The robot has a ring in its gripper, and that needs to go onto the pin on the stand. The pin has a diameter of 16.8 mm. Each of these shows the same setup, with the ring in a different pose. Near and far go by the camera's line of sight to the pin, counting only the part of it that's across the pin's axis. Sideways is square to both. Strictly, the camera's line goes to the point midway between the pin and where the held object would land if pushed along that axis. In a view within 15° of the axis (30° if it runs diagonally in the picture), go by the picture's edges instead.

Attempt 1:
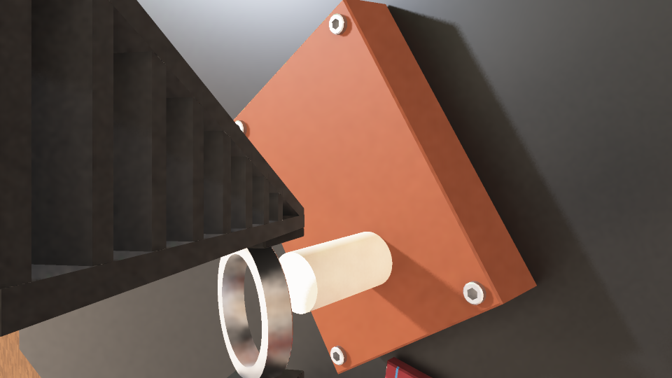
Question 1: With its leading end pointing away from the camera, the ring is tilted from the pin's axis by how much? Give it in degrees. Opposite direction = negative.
-15
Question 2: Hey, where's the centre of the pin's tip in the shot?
(295,283)
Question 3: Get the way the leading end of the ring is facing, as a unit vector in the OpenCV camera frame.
[0.87, -0.06, 0.49]

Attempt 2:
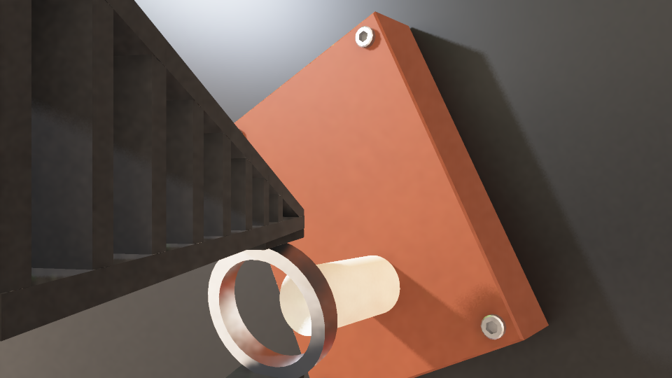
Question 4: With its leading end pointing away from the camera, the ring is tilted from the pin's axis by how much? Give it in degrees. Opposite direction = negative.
2
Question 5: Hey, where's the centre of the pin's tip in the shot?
(305,301)
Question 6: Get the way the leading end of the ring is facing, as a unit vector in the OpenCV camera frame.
[0.49, -0.22, 0.84]

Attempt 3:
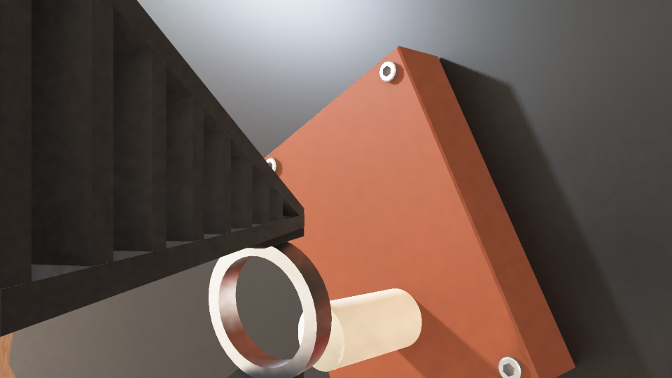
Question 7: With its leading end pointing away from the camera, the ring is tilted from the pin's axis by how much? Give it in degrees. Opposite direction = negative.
8
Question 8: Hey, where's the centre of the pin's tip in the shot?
(320,337)
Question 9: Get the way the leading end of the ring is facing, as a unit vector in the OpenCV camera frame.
[0.57, -0.10, 0.82]

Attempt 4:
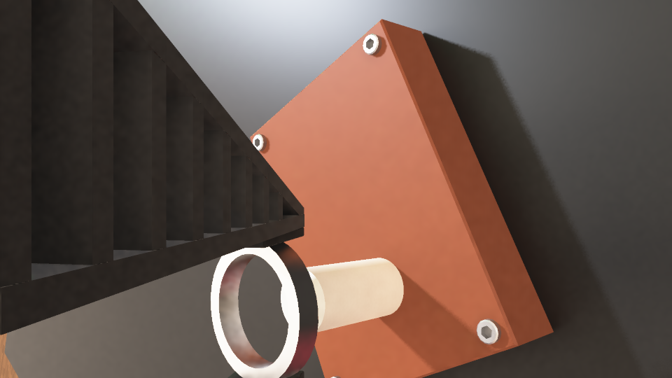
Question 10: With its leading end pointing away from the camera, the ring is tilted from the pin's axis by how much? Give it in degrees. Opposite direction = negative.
0
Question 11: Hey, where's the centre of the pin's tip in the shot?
(302,301)
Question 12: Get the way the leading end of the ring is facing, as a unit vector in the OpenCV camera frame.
[0.70, 0.00, 0.71]

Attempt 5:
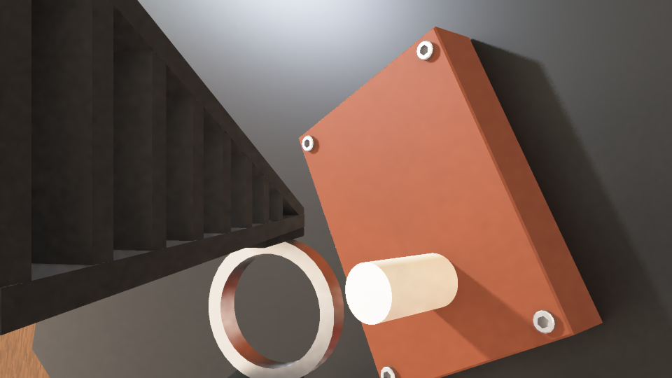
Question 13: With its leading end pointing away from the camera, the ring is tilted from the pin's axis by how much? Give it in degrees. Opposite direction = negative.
21
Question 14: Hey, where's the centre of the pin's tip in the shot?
(367,293)
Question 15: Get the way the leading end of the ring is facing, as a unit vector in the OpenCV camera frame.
[0.40, 0.02, 0.92]

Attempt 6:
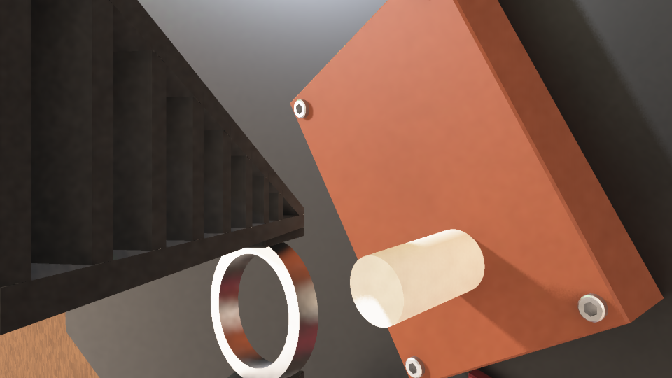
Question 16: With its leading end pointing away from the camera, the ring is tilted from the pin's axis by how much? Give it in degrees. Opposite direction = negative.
6
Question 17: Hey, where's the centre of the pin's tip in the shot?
(375,291)
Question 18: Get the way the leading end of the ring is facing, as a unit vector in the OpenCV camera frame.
[0.70, 0.00, 0.71]
